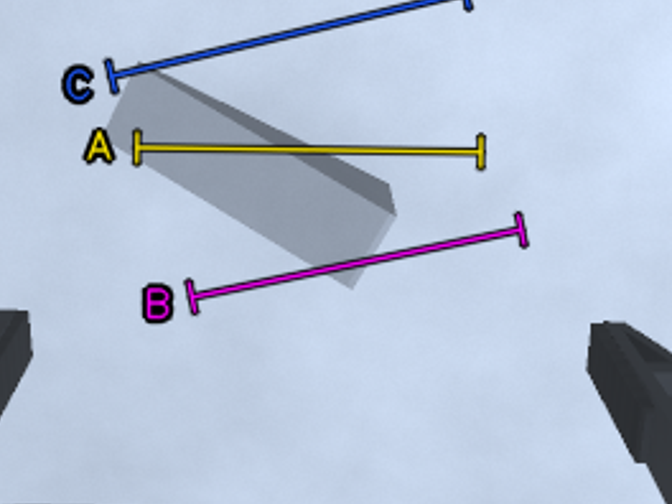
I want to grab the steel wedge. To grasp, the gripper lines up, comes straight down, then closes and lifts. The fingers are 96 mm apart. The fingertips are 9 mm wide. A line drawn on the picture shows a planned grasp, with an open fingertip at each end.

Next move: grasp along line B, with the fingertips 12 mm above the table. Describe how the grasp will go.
It slips out as the fingers close.
